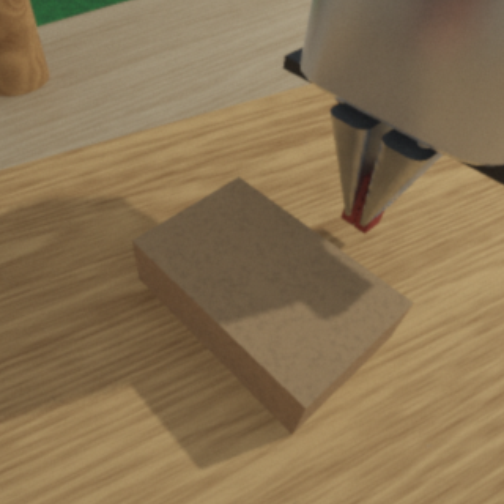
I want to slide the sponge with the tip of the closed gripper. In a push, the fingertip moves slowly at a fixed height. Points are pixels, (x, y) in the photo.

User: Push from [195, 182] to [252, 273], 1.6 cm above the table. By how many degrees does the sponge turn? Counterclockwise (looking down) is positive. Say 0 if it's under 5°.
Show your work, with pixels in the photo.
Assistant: In the photo, it goes mostly down.
The center of mass is at [262, 289]. Projected to the push's height, it's at [263, 285].
The push's line passes through the center of mass.
Pushing down, through the center of mass, slides it with almost no turn.
Answer: 0
